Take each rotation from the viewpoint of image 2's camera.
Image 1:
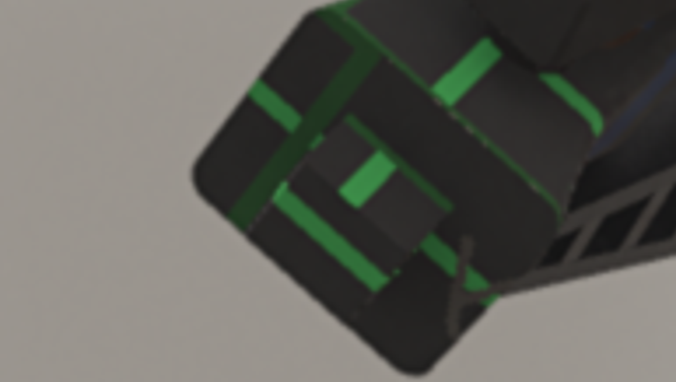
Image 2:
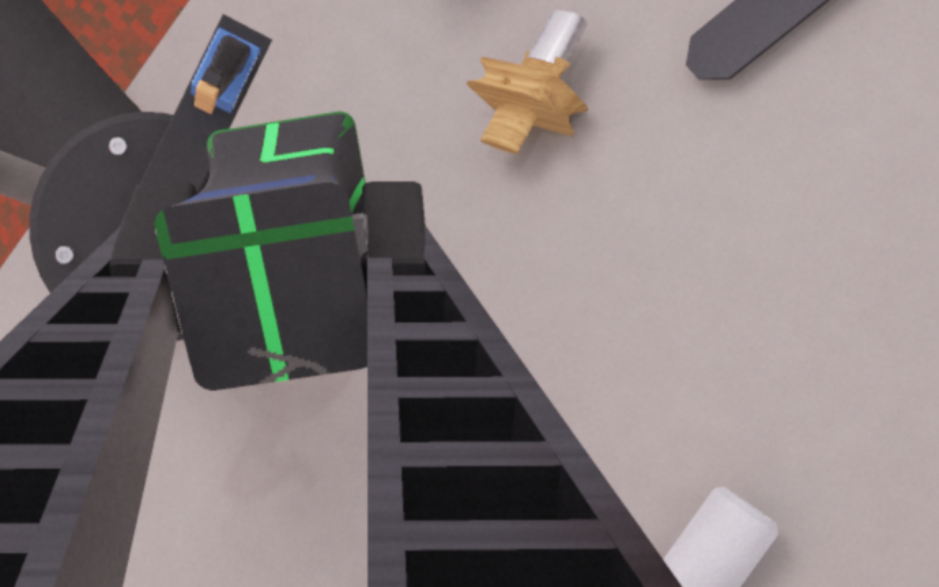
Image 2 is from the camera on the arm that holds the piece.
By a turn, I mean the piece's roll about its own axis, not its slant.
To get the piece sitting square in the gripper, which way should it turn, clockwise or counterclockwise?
Clockwise

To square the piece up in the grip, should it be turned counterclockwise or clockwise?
Clockwise
